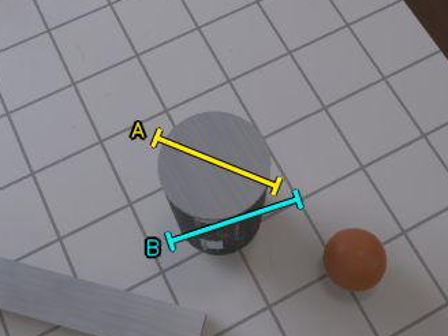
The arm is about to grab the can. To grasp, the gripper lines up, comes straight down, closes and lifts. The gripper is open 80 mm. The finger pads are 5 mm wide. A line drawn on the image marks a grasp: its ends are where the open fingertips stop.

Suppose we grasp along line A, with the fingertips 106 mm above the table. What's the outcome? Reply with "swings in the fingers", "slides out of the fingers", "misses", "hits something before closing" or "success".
success
